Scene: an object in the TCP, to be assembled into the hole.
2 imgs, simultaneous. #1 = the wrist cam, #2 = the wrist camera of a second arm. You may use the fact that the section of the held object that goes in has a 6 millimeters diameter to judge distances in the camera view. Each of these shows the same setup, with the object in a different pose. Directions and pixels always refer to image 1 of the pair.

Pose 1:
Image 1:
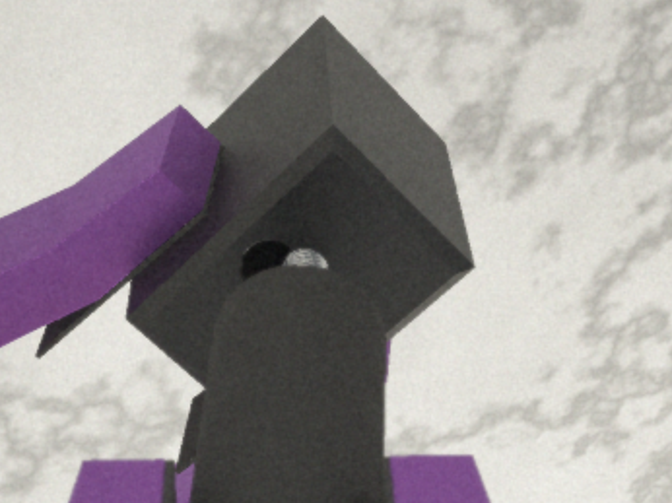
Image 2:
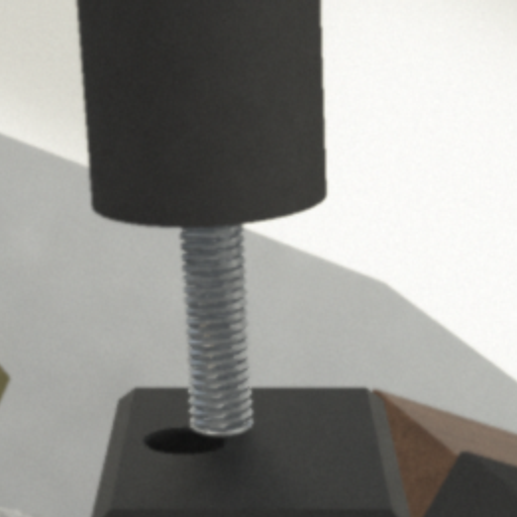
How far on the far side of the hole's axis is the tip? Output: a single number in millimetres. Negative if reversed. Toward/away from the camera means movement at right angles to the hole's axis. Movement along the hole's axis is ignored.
0
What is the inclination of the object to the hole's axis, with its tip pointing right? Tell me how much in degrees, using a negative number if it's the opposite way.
+3
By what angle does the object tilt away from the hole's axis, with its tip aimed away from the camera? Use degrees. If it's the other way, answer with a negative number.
0
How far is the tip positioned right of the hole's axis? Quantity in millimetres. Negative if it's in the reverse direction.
+5
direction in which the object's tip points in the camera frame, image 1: [0.06, -0.59, 0.80]

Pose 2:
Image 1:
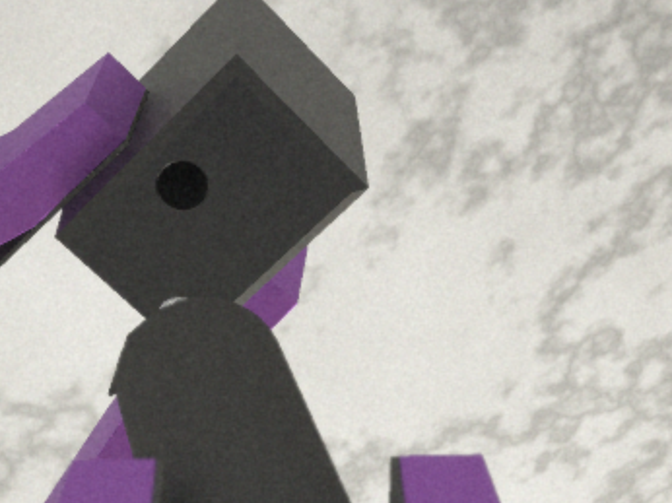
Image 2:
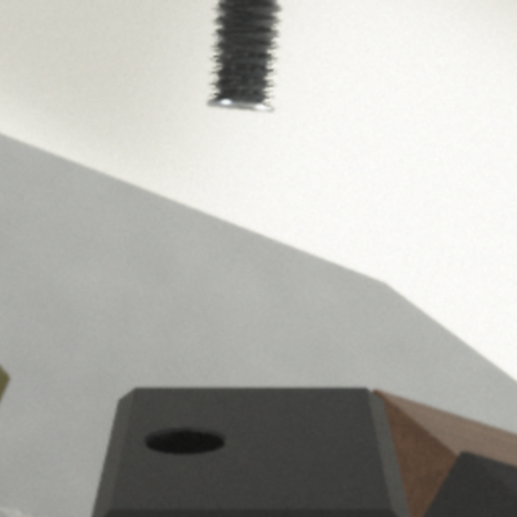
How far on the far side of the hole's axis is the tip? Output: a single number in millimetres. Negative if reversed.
+7
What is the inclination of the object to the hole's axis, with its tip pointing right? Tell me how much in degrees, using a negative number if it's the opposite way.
-9
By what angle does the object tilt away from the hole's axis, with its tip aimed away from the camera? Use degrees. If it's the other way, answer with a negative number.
+5
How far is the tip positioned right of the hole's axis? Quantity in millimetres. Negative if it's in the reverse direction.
+1
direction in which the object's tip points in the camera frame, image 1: [-0.17, -0.50, 0.85]

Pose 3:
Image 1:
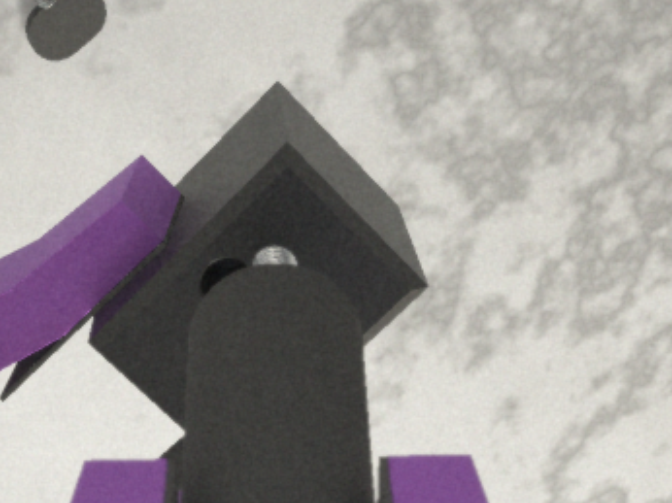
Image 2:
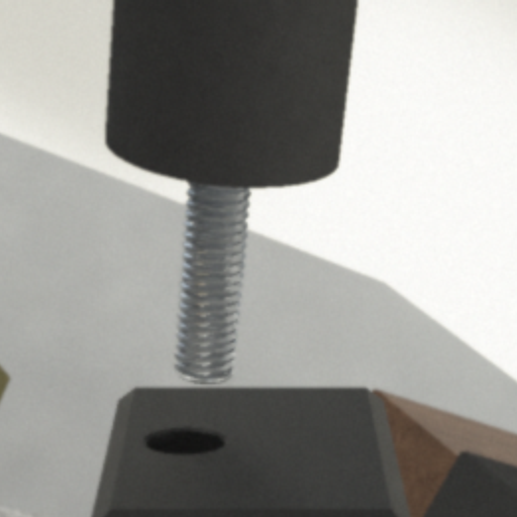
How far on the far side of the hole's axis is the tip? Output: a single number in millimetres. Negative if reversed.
-4
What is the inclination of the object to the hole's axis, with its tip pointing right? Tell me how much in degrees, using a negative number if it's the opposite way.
+2
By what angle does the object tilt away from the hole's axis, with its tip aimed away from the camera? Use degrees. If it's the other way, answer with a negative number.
-9
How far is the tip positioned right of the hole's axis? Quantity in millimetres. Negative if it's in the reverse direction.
+6
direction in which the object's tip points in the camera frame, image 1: [0.00, -0.60, 0.80]

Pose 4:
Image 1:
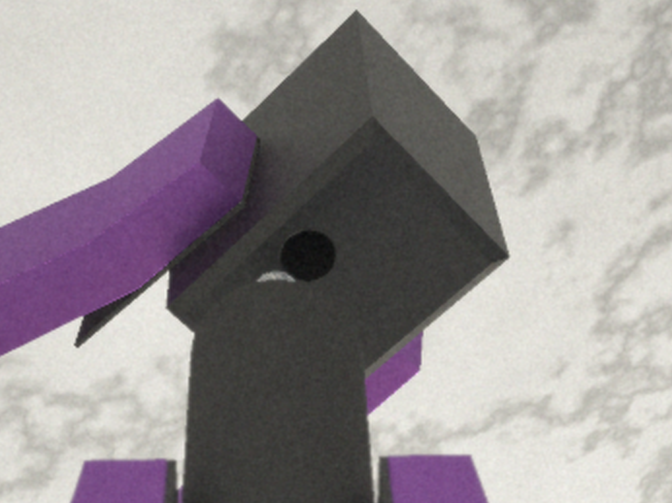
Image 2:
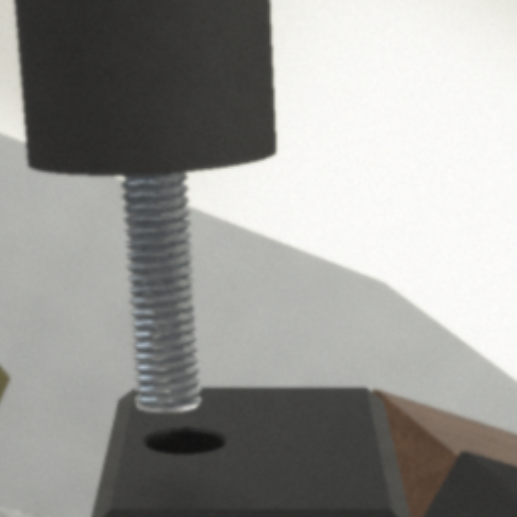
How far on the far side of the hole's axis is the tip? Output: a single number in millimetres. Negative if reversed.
+2
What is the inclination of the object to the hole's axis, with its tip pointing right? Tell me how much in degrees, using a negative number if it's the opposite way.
0
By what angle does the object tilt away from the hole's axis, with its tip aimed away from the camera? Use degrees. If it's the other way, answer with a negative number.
+3
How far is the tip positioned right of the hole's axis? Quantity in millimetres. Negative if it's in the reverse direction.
-4
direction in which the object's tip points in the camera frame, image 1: [0.01, -0.55, 0.83]

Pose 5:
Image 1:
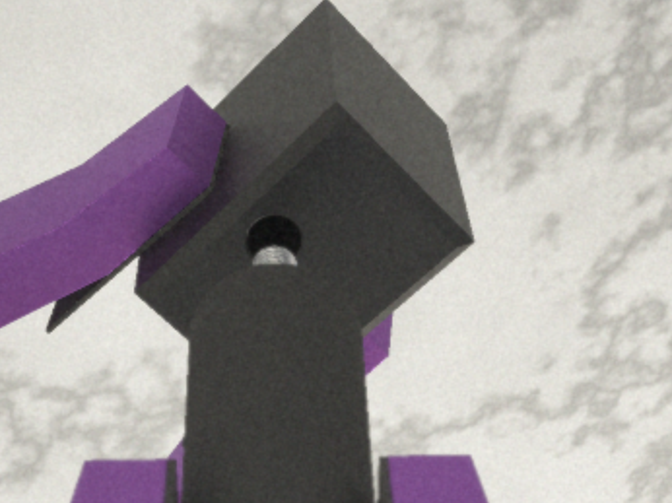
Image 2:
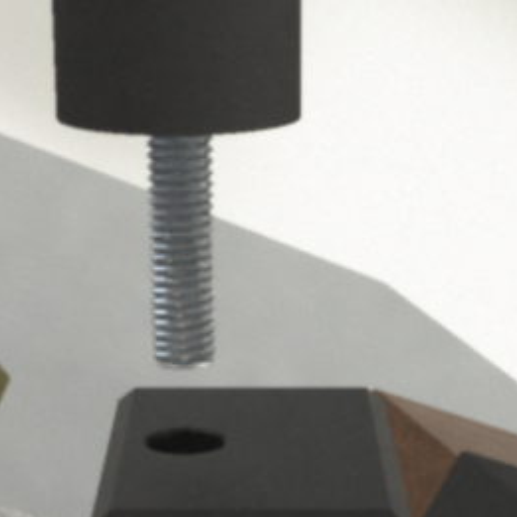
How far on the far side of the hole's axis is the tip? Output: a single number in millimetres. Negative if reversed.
0
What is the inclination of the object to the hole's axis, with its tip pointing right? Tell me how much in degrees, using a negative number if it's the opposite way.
0
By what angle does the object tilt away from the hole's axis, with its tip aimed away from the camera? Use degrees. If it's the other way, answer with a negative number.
0
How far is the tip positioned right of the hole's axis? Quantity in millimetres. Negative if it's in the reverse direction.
0
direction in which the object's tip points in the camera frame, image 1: [0.00, -0.60, 0.80]
